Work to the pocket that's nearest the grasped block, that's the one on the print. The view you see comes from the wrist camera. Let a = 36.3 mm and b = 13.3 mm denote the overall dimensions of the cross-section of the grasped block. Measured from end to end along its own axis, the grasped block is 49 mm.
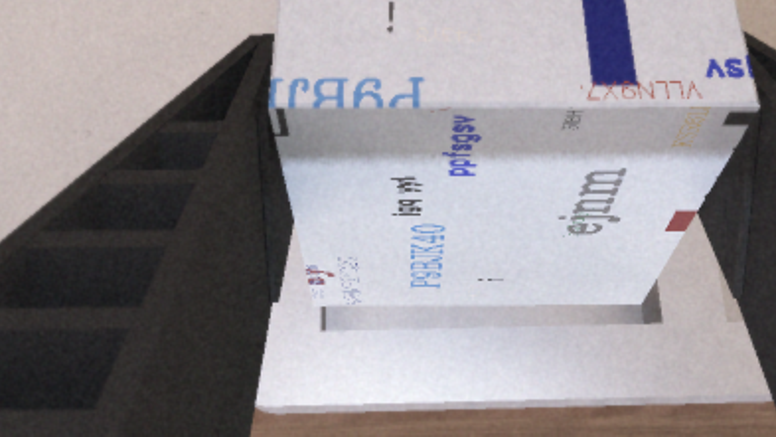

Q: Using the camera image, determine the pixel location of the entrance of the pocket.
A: (487, 243)
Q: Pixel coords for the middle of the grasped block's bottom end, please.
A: (475, 246)
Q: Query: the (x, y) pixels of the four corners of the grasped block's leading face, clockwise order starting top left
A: (319, 190), (625, 189), (640, 305), (314, 306)
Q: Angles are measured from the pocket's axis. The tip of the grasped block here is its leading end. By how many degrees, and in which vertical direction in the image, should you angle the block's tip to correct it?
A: 7° up
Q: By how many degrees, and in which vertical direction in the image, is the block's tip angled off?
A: 7° down
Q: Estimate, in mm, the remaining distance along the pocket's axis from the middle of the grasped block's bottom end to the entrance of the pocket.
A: Hard to tell when looking along the axis: about 11 to 26 mm. A side view would help.
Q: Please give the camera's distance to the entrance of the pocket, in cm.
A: 14.5 cm
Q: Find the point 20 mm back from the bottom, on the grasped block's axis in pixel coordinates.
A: (486, 177)
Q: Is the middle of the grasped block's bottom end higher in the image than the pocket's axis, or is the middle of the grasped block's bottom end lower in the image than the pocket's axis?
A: Lower
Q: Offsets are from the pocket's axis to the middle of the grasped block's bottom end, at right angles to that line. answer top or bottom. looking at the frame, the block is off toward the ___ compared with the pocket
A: bottom
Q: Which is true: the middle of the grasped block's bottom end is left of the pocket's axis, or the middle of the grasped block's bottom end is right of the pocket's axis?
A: Left
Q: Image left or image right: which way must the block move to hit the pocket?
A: Image right
